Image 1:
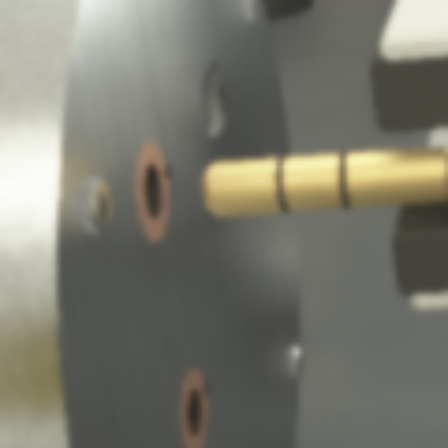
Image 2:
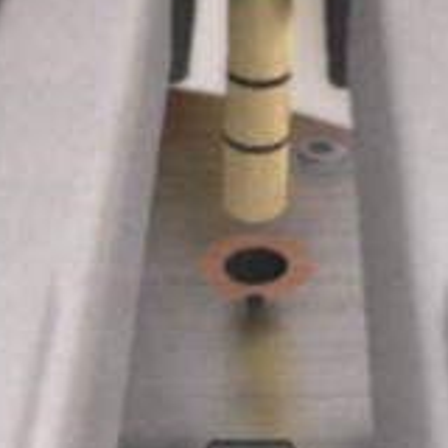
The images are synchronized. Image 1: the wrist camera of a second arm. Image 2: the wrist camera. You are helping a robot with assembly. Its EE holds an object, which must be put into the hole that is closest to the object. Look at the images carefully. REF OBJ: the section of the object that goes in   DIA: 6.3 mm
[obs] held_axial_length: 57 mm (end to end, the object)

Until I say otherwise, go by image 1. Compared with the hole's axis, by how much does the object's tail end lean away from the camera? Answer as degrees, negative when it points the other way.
-1
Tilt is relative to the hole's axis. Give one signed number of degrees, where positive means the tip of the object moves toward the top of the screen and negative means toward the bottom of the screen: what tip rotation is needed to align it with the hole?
3
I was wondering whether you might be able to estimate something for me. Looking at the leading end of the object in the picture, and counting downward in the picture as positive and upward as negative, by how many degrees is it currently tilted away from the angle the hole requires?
+3°
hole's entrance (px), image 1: [153, 191]
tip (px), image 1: [209, 190]
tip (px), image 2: [253, 210]
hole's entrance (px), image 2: [255, 266]
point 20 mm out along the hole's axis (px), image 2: [250, 105]
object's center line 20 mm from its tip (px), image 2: [259, 41]
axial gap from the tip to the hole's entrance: 7 mm
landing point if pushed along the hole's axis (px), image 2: [255, 265]
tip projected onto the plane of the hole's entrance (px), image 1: [152, 192]
